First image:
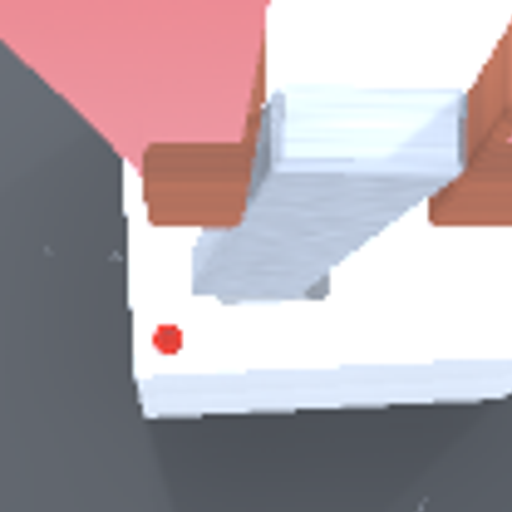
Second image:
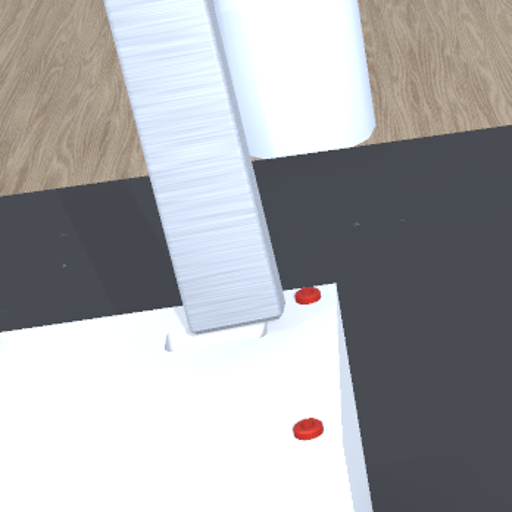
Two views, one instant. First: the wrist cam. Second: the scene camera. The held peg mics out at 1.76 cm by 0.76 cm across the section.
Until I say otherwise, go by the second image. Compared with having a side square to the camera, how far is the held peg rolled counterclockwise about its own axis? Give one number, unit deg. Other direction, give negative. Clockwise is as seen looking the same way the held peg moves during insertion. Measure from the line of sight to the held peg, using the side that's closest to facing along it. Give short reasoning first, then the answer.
Across its tip, its midline runs from (198, 329) to (280, 313)
Square to the camera, that would run from (198, 331) to (279, 311)
So it's rolled about 11° clockwise
Answer: -11

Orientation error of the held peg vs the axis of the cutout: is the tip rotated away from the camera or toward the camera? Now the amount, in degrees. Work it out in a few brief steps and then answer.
Tip at (239, 321)
50 mm back along its center line: (176, 69)
If it were straight, that would be at (192, 73)
The difference has a component of 8.0 px away from the camera
At about 1.6 px/mm, that's 8.0 / 1.6 = 5.0 mm
Its rear end leans asin(5.0 / 50) = 6° that way, so its tip points toward the camera
Answer: Toward, 6°

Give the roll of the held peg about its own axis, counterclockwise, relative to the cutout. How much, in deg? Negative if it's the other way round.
-3

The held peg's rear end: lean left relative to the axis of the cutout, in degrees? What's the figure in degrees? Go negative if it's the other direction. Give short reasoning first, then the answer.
Tip at (239, 321)
50 mm back along its center line: (176, 69)
If it were straight, that would be at (192, 73)
The difference has a component of 15.3 px left
At about 5.74 px/mm, that's 15.3 / 5.74 = 2.7 mm
Its rear end leans asin(2.7 / 50) = 3° that way, so its tip points right
Answer: +3

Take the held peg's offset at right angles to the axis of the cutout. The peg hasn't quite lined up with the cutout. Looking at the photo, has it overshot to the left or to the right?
It has overshot to the right.

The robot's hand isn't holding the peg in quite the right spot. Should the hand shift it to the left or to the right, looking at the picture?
It should shift it to the left.

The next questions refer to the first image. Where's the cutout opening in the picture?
(273, 273)

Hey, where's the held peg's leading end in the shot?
(244, 272)

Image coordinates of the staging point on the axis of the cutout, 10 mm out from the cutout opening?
(277, 258)

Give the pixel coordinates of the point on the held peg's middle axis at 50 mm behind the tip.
(294, 216)

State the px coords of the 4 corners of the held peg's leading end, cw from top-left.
(196, 254), (293, 255), (293, 290), (195, 289)

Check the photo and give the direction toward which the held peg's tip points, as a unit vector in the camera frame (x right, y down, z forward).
[-0.07, -0.09, 0.99]

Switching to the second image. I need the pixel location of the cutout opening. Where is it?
(216, 334)

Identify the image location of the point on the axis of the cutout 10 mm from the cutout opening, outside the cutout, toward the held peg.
(207, 287)

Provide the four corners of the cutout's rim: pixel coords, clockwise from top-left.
(167, 331), (267, 316), (266, 337), (163, 352)

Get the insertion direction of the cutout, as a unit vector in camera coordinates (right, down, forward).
[0.07, 0.92, 0.38]

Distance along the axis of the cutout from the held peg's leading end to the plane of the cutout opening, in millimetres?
1.9 mm

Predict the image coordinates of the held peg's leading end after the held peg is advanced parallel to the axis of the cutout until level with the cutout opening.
(241, 330)

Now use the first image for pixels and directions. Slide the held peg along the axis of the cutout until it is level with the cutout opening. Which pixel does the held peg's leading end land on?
(244, 275)
